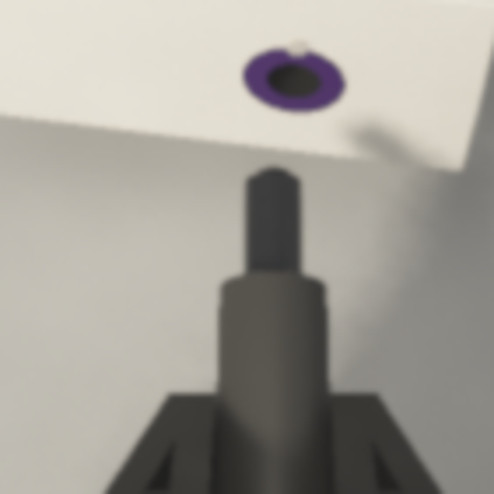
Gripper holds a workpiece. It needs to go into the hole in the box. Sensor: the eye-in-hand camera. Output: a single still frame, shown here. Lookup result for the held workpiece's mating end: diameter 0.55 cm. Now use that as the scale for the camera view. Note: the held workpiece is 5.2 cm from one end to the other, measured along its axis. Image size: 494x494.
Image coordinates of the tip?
(273, 174)
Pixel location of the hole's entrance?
(293, 80)
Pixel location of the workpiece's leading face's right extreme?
(293, 175)
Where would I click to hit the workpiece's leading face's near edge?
(274, 166)
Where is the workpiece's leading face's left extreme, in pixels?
(253, 174)
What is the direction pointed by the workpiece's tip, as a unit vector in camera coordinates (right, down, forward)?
[0.00, -0.83, 0.56]
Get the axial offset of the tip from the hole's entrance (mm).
12.3 mm
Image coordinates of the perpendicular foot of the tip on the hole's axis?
(280, 182)
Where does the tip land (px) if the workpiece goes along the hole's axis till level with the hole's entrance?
(287, 73)
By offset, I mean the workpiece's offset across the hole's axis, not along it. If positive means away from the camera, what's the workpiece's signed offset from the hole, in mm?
-1.0 mm
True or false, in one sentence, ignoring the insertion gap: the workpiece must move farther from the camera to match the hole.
True, it must move farther from the camera.
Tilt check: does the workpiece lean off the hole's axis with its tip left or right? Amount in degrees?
Left, 7°
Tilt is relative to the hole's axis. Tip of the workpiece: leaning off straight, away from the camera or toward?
Toward
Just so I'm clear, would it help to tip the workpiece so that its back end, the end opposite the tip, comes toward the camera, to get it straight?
Yes
